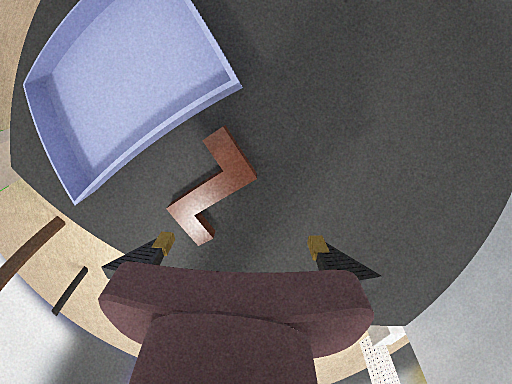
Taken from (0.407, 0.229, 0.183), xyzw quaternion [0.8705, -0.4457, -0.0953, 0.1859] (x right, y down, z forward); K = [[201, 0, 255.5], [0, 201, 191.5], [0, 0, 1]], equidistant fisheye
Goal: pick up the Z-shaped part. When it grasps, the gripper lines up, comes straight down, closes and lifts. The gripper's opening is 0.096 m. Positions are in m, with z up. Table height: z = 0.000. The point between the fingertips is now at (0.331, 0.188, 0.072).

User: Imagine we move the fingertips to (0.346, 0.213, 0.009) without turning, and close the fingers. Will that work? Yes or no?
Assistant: Yes

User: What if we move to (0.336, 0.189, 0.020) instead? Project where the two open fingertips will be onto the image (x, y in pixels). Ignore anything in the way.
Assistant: (195, 198) and (298, 200)

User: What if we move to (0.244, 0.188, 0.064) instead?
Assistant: (149, 282) and (240, 292)

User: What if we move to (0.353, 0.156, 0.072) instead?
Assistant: (226, 239) and (355, 237)

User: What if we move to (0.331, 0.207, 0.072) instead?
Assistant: (152, 222) and (287, 226)

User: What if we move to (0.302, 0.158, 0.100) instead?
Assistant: (185, 301) and (315, 303)

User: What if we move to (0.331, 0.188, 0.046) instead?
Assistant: (185, 217) and (300, 220)

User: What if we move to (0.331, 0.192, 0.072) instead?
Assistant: (169, 233) and (303, 236)

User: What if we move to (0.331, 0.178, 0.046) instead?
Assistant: (194, 224) and (309, 225)
